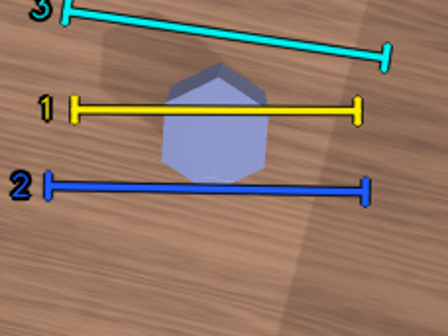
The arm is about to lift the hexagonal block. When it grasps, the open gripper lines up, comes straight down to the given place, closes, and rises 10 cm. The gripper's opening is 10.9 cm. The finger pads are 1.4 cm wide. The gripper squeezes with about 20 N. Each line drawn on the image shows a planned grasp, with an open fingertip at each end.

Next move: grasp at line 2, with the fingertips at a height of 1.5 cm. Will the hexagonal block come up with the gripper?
No
